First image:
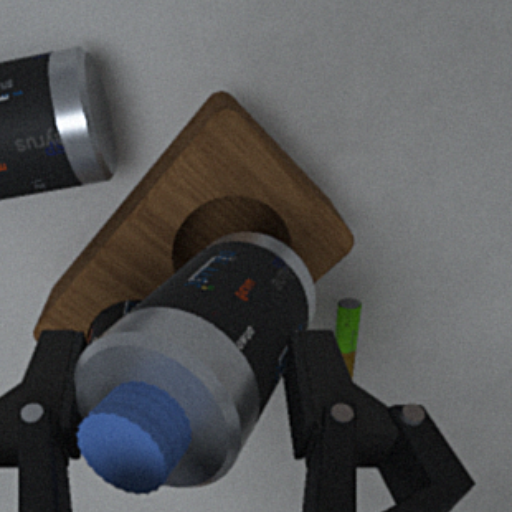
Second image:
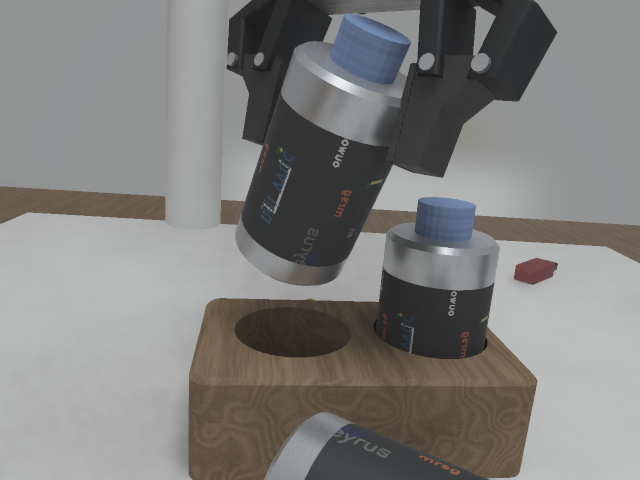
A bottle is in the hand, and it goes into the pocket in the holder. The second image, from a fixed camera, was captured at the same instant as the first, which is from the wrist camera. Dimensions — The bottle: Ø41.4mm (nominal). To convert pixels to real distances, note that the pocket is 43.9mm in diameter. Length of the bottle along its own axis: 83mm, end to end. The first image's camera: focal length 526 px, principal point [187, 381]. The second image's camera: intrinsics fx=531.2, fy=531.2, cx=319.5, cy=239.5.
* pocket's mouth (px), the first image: [231, 256]
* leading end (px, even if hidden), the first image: [252, 294]
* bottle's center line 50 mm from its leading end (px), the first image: [187, 373]
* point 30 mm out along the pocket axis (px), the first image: [238, 295]
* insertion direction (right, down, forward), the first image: [0.00, -0.60, 0.80]
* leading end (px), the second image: [288, 251]
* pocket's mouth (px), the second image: [293, 329]
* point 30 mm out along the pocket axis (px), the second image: [297, 253]
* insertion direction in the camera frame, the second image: [-0.07, 0.96, 0.26]
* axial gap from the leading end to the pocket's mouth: 29.9 mm
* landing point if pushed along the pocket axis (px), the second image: [284, 325]
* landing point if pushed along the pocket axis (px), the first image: [244, 255]

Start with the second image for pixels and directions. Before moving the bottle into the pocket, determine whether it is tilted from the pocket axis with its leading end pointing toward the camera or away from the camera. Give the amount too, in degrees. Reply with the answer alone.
away, 19°

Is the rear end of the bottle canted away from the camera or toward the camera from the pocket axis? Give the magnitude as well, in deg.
toward, 19°

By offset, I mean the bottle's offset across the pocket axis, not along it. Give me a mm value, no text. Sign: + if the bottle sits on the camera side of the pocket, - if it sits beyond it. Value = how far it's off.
-3.0

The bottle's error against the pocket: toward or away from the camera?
Away

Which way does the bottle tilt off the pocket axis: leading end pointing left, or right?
left

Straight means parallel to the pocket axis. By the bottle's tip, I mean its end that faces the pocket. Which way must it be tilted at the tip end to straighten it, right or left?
right

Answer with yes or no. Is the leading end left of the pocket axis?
yes
